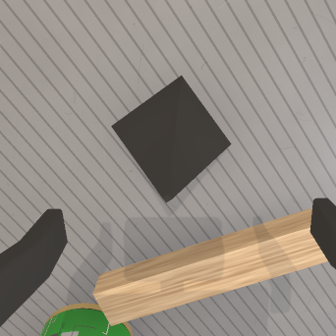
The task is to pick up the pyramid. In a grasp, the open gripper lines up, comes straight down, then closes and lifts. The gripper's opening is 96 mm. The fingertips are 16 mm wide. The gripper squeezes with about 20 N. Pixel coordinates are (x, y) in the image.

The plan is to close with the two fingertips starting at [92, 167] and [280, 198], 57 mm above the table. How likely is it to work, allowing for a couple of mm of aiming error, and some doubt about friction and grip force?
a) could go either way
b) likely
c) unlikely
a
